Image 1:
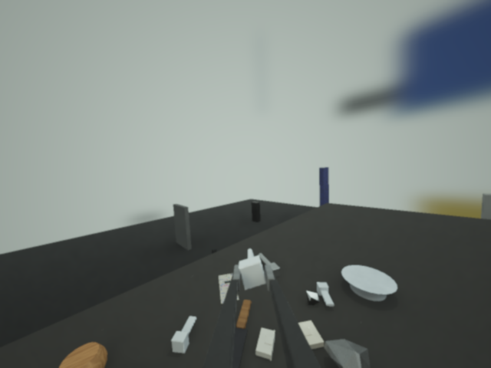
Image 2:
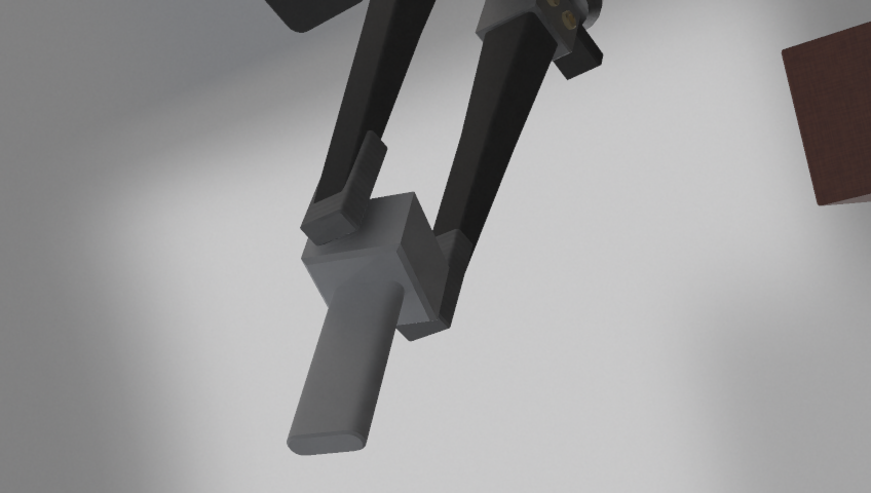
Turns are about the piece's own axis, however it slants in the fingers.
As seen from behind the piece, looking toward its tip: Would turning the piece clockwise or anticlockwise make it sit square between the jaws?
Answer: clockwise

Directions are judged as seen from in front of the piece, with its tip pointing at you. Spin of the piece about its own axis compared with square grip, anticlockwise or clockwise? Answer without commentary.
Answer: clockwise
